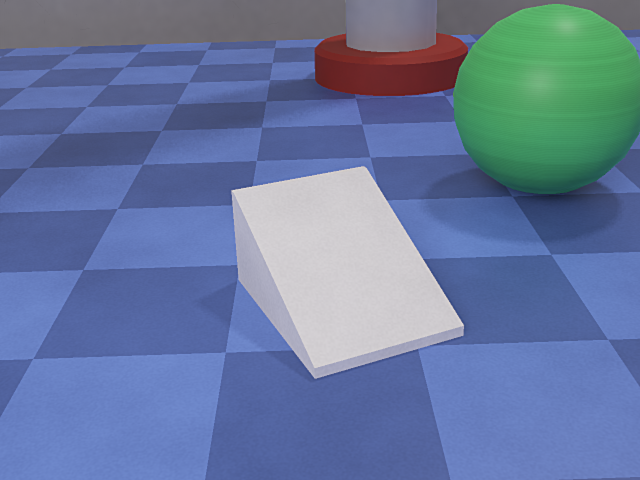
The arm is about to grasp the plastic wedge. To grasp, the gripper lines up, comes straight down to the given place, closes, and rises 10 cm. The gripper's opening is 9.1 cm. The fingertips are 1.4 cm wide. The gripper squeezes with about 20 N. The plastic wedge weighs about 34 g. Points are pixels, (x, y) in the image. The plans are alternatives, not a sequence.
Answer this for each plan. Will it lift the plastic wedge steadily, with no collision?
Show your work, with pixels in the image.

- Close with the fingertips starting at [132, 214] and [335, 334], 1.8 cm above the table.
Way in: clear.
Between the pads: nothing. They close 0.5 cm to the side of it.
Answer: No

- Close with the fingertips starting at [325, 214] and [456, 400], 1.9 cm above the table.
Way in: a finger hits the plastic wedge at [297, 187].
Answer: No
